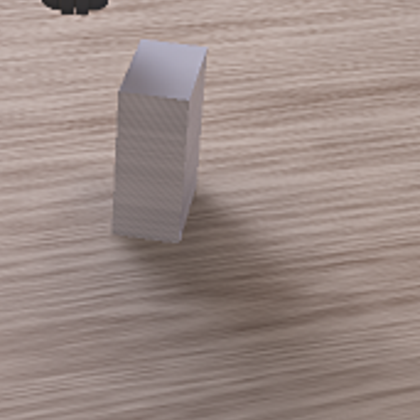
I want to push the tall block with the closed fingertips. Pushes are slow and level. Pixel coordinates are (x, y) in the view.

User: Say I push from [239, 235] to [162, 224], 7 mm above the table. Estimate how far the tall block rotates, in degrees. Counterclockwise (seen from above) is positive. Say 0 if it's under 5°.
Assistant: -34
